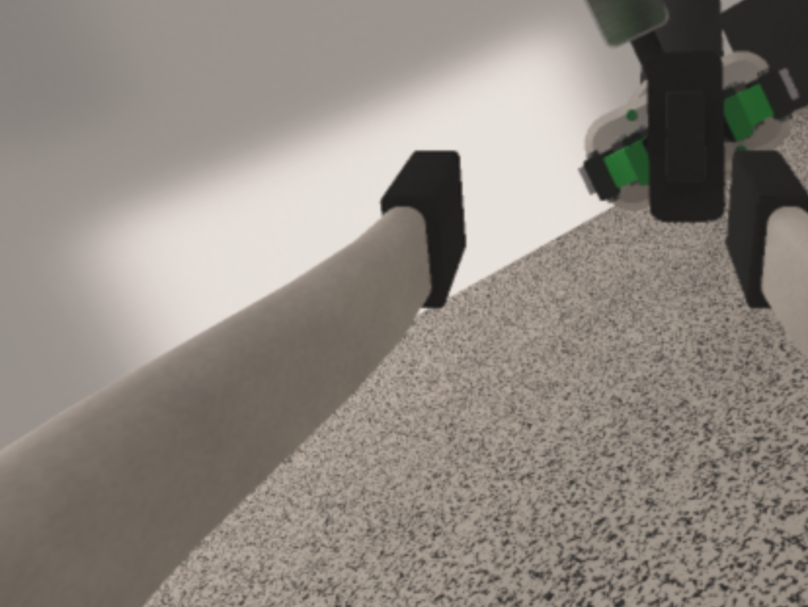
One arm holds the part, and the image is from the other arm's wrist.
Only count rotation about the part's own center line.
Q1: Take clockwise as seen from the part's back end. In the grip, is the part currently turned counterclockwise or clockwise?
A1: counterclockwise
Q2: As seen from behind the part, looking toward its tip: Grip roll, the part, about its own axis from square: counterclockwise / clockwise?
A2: counterclockwise
